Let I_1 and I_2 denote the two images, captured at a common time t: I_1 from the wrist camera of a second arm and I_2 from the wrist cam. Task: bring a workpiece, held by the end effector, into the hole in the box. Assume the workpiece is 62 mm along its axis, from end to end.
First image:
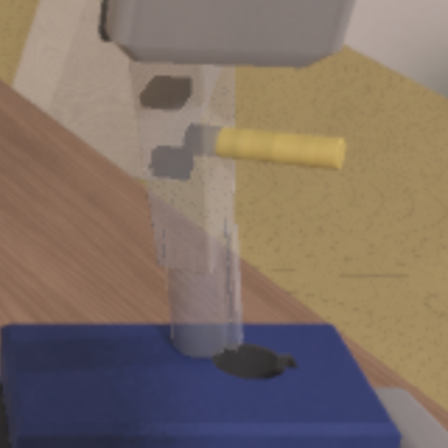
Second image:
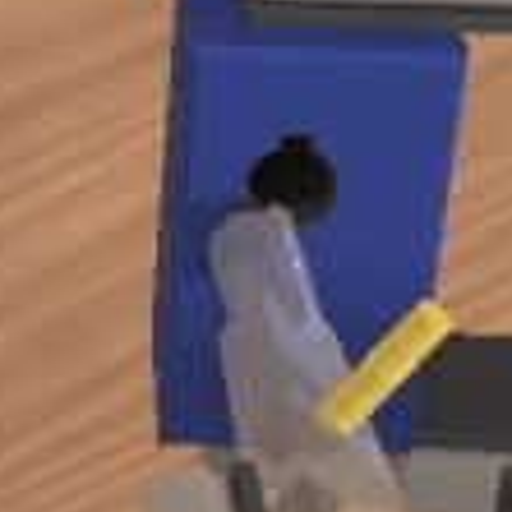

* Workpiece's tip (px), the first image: (202, 339)
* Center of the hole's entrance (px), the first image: (248, 360)
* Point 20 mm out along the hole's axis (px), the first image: (278, 168)
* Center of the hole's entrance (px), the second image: (289, 189)
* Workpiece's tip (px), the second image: (248, 241)
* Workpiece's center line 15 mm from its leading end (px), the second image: (286, 371)
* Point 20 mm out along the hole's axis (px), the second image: (314, 317)
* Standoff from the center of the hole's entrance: 0.8 mm
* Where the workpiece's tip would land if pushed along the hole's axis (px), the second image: (247, 236)
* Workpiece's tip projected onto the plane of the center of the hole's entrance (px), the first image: (201, 346)
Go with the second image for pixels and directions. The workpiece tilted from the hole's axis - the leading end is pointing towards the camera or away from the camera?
Towards
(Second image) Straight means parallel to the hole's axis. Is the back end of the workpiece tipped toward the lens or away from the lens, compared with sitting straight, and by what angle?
Away from the lens, 13°
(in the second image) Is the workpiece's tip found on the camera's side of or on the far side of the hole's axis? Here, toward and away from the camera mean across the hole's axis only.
Far side
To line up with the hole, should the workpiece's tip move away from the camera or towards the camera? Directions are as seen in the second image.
Towards
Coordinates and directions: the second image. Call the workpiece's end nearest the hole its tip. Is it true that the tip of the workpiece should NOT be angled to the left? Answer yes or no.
yes
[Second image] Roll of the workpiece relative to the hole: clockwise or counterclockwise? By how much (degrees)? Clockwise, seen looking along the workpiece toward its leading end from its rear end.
32 degrees clockwise
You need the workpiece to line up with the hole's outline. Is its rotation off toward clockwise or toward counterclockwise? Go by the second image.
It's off toward clockwise.
